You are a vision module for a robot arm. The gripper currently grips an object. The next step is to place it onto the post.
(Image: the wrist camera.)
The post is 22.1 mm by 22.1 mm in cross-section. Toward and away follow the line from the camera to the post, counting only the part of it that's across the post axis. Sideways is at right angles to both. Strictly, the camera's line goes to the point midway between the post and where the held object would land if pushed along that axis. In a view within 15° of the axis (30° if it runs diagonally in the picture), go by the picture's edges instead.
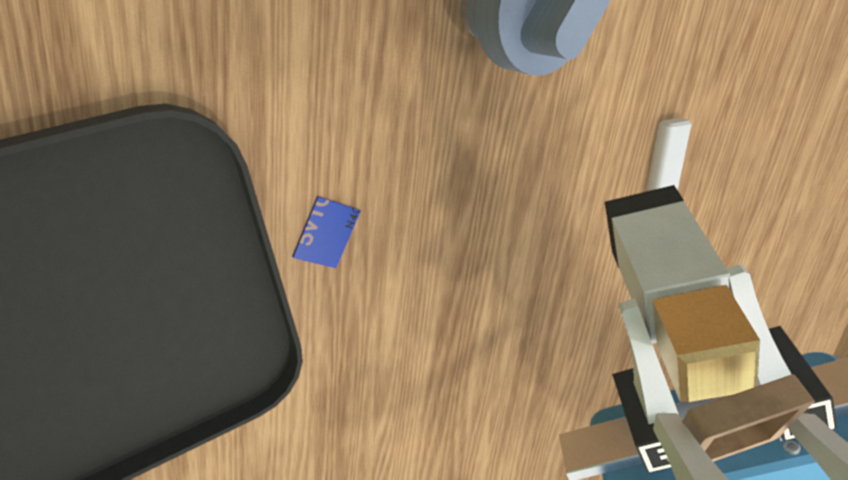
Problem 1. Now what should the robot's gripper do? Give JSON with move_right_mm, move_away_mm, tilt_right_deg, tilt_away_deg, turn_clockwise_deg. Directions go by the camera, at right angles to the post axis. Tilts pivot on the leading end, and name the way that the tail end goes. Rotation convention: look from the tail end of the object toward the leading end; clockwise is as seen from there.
{"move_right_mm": 2.7, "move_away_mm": 5.0, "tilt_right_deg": -7, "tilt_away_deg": -19, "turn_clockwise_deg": -7}
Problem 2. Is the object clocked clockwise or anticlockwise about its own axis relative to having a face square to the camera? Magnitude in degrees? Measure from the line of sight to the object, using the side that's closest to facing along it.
24° clockwise
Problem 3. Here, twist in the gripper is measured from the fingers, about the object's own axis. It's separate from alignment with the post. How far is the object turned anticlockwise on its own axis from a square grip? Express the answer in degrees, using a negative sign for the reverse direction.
9
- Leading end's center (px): [726, 412]
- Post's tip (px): [720, 377]
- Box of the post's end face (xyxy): [687, 351, 755, 401]
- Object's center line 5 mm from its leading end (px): [738, 430]
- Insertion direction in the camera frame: [0.01, -0.62, 0.79]
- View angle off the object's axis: 78°
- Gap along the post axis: 13.6 mm
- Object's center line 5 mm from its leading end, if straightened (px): [734, 428]
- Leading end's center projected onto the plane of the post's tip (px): [706, 371]
